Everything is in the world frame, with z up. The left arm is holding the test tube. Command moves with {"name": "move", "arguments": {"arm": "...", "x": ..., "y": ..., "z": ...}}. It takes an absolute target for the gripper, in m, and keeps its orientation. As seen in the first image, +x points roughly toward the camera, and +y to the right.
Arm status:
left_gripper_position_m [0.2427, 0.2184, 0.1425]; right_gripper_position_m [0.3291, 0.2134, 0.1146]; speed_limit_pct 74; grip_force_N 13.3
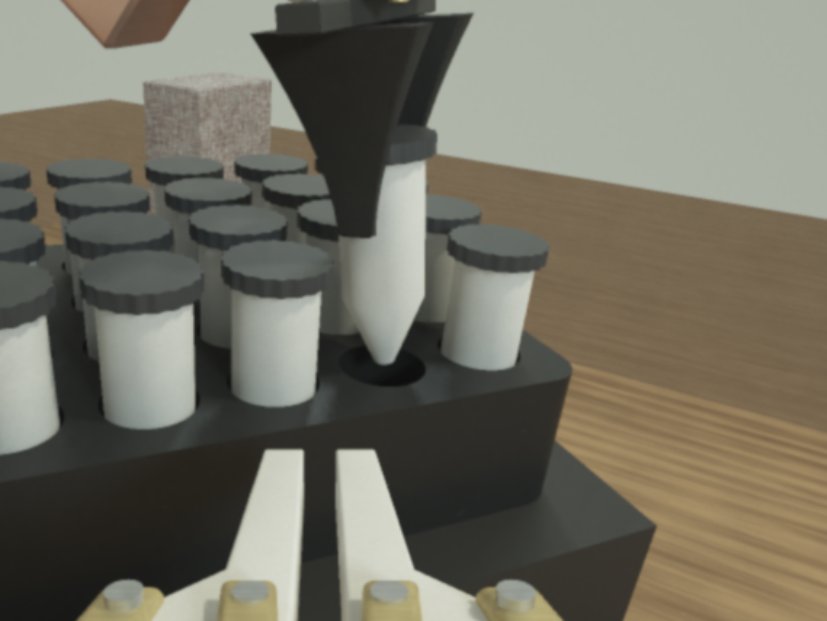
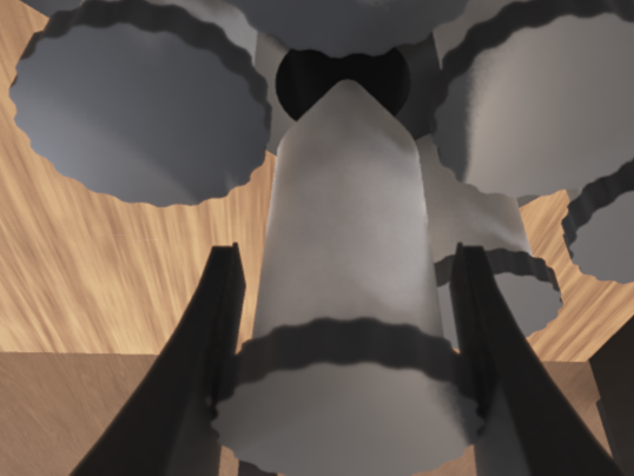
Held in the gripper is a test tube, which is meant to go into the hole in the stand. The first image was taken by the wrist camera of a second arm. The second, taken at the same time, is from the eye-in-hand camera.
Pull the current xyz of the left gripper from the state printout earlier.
[0.2427, 0.2184, 0.1425]

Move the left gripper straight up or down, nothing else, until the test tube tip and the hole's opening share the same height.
{"name": "move", "arguments": {"arm": "left", "x": 0.2427, "y": 0.2184, "z": 0.1410}}

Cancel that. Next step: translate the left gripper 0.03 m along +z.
{"name": "move", "arguments": {"arm": "left", "x": 0.2427, "y": 0.2184, "z": 0.1725}}
